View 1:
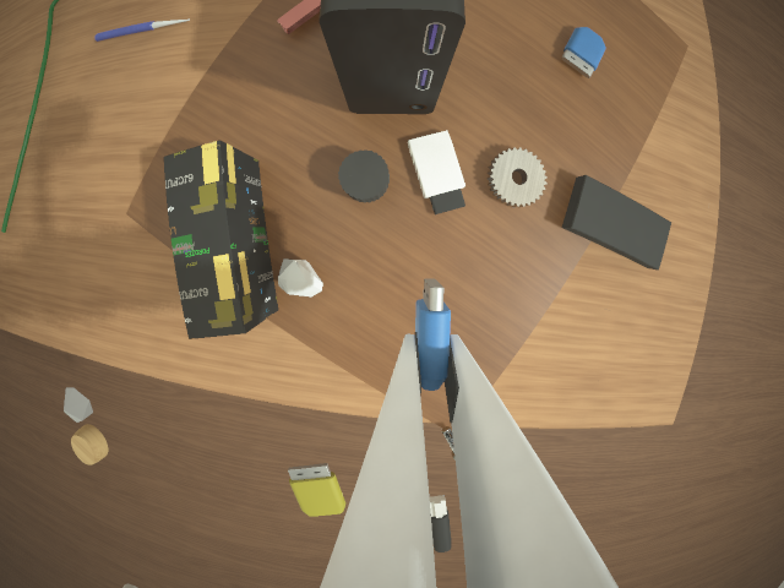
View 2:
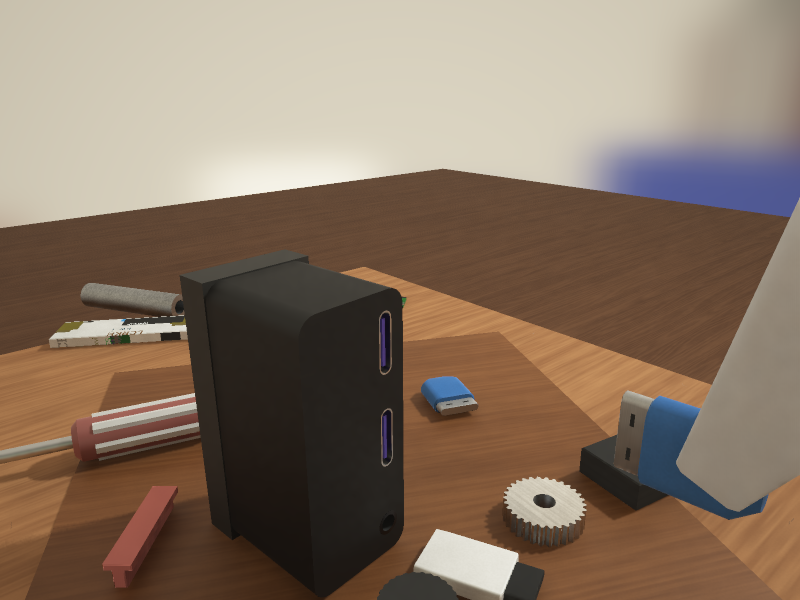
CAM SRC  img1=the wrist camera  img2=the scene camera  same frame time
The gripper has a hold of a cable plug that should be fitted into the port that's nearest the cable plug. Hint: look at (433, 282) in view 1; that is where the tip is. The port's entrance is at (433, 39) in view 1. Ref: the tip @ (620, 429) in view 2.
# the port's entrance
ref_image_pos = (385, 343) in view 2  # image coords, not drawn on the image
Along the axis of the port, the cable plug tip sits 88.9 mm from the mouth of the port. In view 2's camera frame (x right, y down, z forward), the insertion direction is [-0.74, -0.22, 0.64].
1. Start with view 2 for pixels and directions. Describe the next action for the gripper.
It's lined up and straight, so slide it straight in.
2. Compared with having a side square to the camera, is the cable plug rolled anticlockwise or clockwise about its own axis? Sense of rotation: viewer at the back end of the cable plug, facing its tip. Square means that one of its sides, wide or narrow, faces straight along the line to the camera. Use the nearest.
anticlockwise
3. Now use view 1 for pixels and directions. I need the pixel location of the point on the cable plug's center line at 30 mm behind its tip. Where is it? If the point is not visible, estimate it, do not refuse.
(430, 365)
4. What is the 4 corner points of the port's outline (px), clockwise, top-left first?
(429, 23), (444, 24), (436, 53), (423, 53)
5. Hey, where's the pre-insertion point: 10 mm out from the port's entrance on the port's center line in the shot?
(433, 62)
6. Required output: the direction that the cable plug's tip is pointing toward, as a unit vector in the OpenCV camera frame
[0.01, -0.99, -0.16]
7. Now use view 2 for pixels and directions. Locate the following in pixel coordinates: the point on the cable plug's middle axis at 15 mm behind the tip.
(676, 449)
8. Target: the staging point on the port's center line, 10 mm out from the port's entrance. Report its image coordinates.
(405, 350)
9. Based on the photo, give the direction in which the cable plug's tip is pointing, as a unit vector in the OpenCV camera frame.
[-0.73, -0.22, 0.64]
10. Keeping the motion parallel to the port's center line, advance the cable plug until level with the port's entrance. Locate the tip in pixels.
(385, 342)
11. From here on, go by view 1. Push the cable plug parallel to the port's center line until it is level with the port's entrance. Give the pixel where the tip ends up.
(433, 39)
